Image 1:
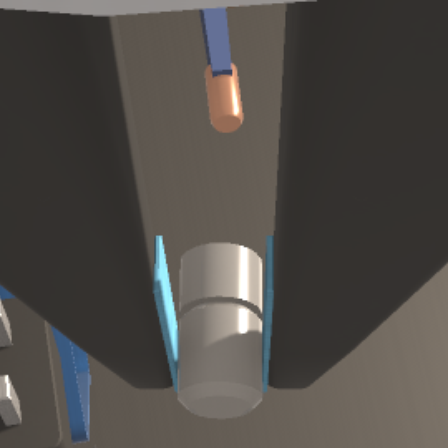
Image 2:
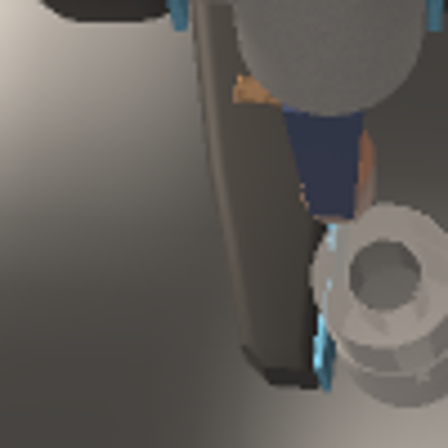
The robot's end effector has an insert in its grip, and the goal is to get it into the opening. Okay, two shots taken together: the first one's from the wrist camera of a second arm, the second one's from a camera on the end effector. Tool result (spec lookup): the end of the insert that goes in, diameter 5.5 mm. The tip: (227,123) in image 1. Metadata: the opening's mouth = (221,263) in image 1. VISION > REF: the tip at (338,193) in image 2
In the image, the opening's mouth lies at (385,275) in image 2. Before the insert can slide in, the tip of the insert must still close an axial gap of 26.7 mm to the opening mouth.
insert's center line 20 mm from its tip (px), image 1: (215,31)
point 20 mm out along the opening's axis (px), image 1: (222,154)
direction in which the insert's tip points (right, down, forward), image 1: [0.11, 0.91, -0.40]
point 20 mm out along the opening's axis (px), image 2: (359,205)
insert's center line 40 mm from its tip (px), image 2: (330,35)
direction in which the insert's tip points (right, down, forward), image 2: [0.00, 0.27, 0.96]
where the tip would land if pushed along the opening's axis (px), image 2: (374,287)
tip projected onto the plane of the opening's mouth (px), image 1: (226,266)

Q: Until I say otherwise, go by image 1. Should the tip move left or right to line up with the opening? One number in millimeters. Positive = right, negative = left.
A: -1

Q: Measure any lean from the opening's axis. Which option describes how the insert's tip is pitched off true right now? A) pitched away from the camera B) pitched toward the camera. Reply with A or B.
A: B

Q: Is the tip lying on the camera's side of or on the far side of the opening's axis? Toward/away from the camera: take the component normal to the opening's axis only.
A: far side

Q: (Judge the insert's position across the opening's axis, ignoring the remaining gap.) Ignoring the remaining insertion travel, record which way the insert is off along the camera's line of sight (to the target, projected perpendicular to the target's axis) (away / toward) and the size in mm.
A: Away, 1 mm

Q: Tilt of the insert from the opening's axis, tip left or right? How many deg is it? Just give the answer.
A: right, 6°

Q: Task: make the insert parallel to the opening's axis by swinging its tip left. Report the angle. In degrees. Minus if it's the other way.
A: 6
